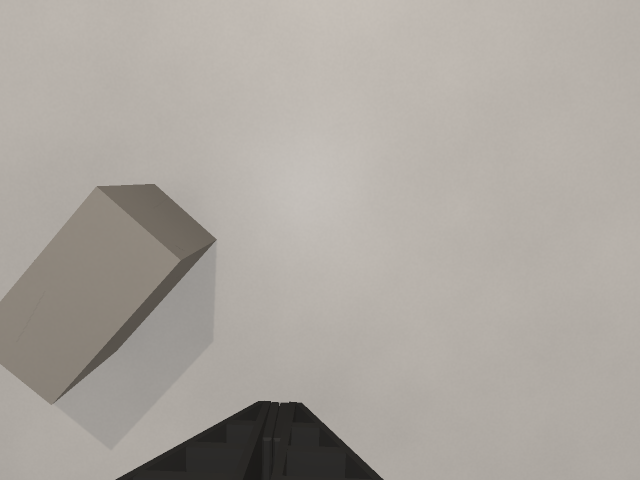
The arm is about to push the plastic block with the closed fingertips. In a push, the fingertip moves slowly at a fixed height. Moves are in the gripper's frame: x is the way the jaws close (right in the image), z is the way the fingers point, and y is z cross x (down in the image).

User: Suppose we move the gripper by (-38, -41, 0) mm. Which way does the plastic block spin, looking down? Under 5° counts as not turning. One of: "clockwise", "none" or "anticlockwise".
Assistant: anticlockwise

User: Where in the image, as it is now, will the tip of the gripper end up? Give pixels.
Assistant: (129, 272)

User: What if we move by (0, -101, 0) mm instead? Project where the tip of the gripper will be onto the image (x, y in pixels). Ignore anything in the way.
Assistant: (287, 22)
